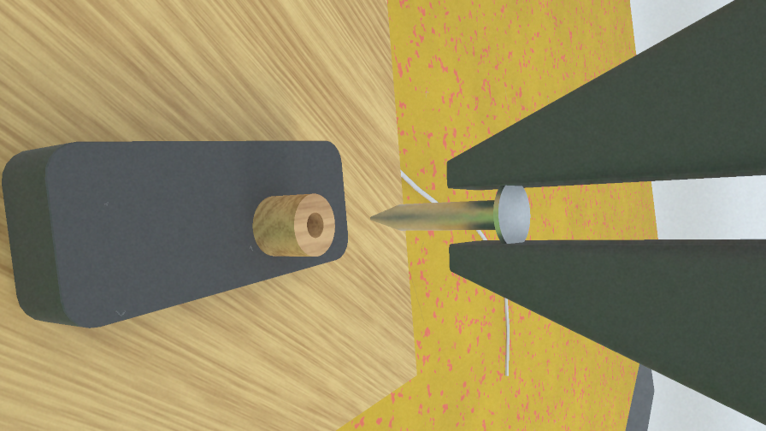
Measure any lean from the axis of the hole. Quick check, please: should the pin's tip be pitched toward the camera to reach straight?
Yes
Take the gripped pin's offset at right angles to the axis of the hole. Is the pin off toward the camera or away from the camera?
away from the camera
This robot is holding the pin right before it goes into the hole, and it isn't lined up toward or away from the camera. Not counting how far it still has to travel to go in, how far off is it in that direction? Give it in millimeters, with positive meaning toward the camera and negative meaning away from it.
-2.3 mm
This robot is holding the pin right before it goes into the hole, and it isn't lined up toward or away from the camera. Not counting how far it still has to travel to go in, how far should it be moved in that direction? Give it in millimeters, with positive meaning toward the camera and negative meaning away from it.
+2.3 mm
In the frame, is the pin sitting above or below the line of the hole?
Above
